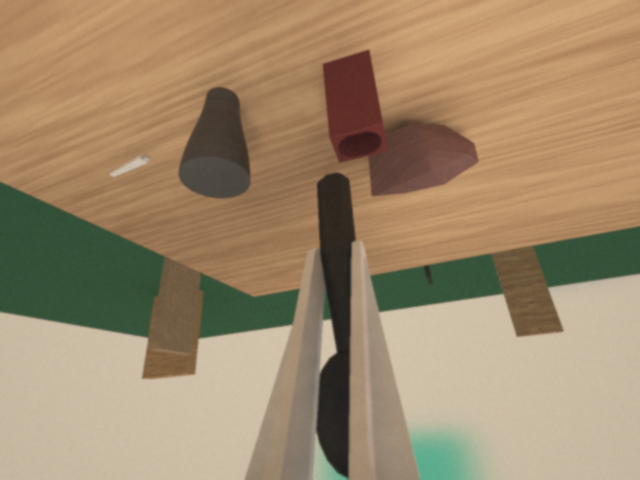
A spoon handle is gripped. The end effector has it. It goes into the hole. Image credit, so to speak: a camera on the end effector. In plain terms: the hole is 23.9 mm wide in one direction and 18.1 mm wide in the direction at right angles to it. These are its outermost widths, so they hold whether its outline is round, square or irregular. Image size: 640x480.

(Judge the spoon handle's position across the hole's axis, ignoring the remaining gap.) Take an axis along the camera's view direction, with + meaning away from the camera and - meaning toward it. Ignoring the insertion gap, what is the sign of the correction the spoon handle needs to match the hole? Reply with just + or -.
+

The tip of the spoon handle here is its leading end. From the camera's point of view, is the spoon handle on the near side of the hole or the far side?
The near side.

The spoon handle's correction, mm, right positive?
16 mm

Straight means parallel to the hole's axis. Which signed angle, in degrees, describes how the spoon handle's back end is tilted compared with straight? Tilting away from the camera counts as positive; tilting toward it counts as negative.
-3°

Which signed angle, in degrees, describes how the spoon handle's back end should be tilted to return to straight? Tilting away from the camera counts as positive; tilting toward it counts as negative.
+3°

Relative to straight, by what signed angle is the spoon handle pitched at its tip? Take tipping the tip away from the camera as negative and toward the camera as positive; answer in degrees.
-3°
